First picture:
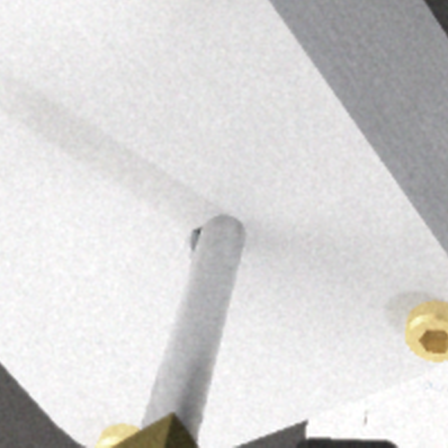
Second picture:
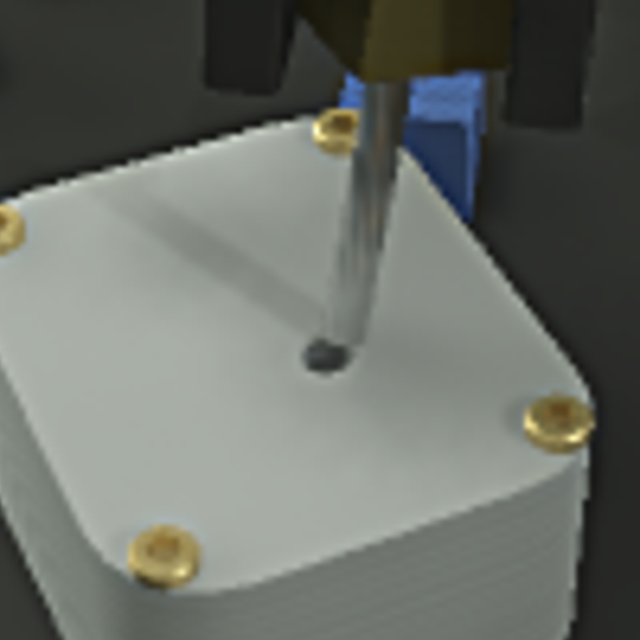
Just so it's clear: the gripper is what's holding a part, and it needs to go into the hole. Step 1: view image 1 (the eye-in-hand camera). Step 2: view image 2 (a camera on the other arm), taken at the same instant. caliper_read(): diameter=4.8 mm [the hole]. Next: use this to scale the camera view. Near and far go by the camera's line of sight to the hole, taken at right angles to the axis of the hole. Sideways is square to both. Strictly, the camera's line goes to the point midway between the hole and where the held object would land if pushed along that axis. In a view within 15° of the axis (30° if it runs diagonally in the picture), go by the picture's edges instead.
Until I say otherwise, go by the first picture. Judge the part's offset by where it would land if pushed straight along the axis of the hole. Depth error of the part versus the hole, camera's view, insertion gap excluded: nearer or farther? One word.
nearer
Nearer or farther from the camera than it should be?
nearer
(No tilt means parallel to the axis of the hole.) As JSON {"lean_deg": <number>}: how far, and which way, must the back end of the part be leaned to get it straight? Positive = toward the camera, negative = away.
{"lean_deg": -12}
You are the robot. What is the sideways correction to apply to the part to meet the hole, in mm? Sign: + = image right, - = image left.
-0.7 mm
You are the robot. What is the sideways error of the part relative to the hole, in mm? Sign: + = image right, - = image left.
+0.7 mm
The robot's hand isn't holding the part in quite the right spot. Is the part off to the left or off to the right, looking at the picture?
It's off to the right.
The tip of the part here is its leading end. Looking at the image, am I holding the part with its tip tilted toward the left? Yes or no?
Yes
